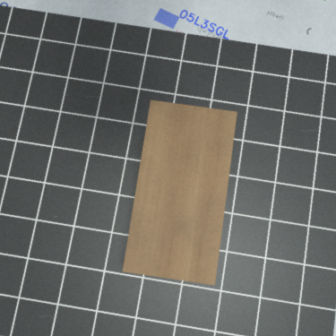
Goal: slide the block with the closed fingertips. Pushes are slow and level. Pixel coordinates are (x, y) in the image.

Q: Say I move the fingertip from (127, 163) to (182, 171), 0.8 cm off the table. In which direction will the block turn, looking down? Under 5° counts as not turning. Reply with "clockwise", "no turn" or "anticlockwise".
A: clockwise
